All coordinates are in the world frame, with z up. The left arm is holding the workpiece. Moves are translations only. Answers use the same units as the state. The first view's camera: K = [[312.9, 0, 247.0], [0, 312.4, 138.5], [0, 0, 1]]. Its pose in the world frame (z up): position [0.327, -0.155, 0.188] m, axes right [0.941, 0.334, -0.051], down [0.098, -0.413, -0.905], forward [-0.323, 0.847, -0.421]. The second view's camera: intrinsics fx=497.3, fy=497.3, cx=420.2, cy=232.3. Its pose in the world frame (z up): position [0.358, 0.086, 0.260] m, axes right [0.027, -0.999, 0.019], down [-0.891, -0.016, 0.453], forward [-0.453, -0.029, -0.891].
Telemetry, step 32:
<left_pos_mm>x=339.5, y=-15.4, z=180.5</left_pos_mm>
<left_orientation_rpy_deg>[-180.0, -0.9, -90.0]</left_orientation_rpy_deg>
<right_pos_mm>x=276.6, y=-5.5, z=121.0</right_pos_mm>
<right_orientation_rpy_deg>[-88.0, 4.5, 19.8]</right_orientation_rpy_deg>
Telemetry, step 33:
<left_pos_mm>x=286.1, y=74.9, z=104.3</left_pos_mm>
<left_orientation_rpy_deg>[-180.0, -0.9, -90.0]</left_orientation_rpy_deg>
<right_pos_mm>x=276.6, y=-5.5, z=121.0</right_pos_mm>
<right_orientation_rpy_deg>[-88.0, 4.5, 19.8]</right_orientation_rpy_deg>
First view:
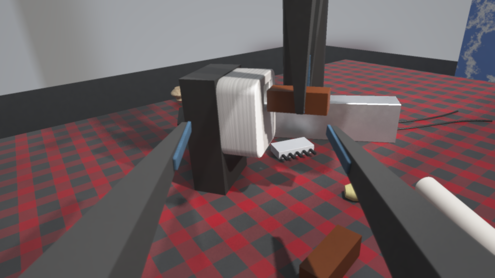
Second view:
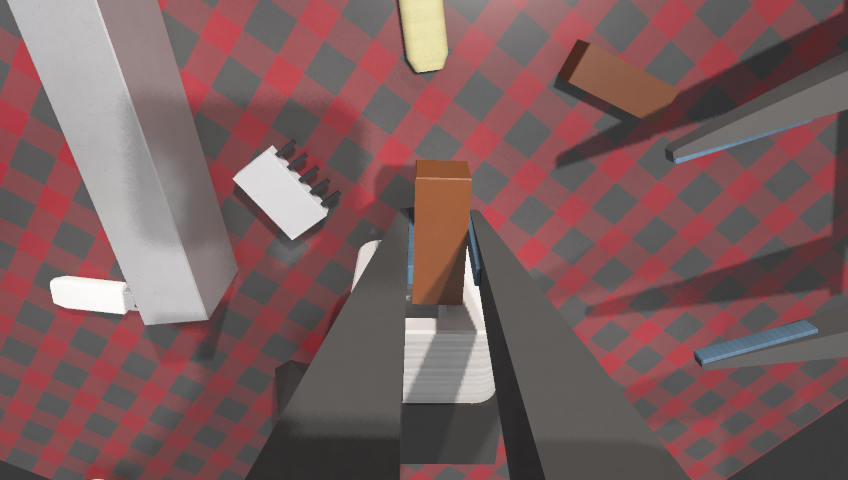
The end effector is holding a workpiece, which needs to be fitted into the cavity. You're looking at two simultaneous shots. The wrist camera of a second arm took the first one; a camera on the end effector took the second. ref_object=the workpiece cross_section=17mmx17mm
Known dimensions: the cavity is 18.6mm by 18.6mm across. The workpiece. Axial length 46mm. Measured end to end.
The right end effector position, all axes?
x=276.6, y=-5.5, z=121.0
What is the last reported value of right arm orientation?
[-88.0, 4.5, 19.8]
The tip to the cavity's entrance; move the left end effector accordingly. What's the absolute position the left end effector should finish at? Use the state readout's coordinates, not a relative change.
x=282.4, y=82.3, z=104.0
